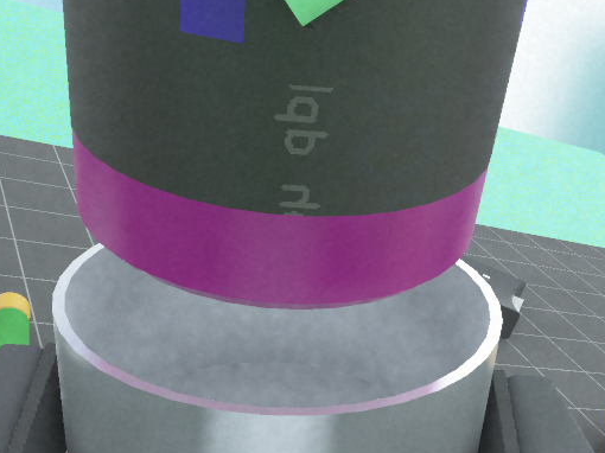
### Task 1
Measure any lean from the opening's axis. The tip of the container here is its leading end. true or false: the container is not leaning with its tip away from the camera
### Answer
false
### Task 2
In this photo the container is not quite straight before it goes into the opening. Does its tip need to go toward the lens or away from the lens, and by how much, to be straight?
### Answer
Toward the lens, 6°
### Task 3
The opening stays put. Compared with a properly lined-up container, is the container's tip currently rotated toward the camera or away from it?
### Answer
The tip is rotated 6° away from the camera.
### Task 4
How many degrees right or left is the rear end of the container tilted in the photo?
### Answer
2° right.
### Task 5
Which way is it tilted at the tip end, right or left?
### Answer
left
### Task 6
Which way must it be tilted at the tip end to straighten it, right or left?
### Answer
right
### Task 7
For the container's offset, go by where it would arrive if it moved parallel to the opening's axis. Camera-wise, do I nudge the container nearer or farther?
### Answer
nearer
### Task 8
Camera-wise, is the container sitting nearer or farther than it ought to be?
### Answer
farther
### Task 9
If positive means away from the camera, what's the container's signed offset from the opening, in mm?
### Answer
+7 mm
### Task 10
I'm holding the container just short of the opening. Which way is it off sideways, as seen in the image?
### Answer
Left.
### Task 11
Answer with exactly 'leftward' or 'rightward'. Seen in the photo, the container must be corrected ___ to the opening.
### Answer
rightward
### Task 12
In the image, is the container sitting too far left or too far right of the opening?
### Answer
Left
